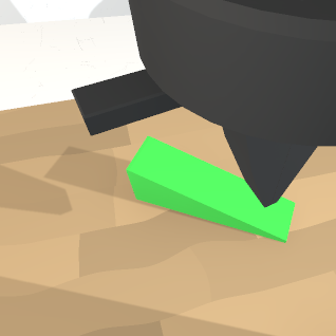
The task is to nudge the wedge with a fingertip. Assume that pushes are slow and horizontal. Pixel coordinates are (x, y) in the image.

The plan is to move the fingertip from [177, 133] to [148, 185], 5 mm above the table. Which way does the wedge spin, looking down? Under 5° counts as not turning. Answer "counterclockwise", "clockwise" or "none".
counterclockwise
